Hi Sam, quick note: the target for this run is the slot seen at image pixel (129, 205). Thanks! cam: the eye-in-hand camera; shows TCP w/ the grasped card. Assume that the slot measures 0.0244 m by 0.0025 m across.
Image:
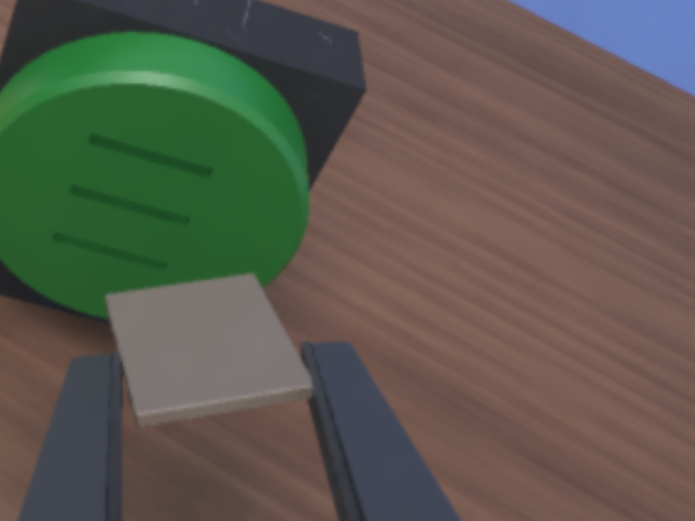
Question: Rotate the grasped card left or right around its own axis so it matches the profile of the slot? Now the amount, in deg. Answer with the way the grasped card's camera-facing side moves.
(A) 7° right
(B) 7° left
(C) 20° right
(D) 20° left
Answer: C
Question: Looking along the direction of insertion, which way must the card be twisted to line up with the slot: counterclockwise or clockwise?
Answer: clockwise
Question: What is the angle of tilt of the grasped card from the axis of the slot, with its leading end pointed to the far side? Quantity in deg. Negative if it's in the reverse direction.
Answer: 20
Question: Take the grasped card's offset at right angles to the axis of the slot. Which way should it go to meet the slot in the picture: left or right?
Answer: Left
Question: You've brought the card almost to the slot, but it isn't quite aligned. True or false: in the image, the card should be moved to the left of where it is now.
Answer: True
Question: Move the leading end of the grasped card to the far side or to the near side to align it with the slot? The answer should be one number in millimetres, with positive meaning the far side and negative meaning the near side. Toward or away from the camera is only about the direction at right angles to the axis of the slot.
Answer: 19.0
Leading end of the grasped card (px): (180, 289)
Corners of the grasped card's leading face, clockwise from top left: (104, 294), (253, 272), (253, 284), (105, 306)
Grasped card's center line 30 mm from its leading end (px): (223, 397)
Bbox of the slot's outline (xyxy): [68, 184, 189, 226]
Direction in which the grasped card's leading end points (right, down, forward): [-0.20, -0.29, 0.94]
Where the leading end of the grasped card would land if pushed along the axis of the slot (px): (190, 137)
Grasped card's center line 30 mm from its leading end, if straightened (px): (169, 455)
